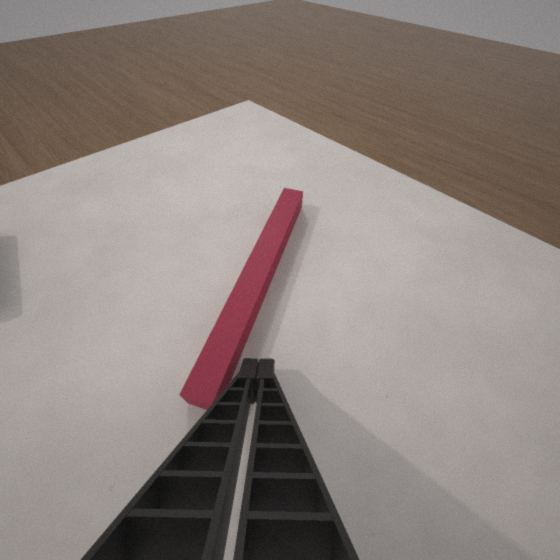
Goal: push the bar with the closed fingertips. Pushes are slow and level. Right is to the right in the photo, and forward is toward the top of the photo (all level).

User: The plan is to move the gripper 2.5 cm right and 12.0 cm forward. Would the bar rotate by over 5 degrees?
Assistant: No.

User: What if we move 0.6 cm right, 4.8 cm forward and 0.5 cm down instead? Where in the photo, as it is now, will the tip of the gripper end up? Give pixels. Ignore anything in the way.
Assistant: (271, 298)

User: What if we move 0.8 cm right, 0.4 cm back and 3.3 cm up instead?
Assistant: (273, 352)
